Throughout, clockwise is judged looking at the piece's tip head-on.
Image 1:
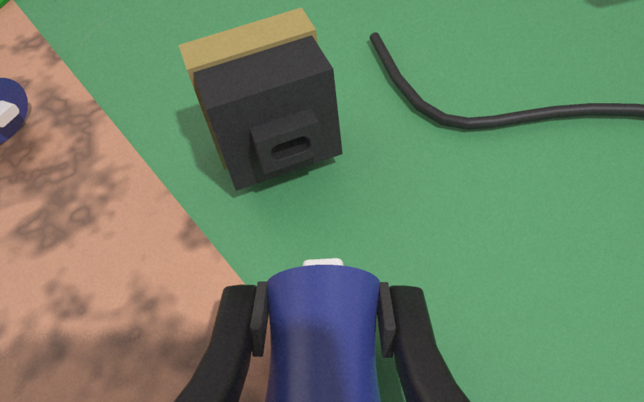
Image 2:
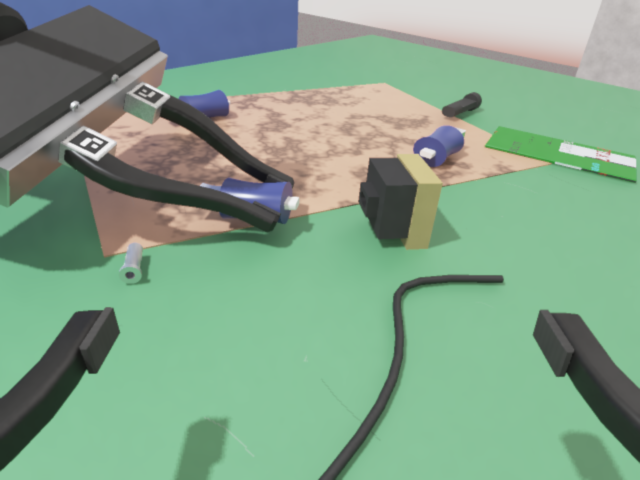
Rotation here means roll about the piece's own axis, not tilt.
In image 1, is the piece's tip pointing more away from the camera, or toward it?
Away
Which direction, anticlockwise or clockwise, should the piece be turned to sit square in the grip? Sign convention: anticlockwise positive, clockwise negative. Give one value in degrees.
7
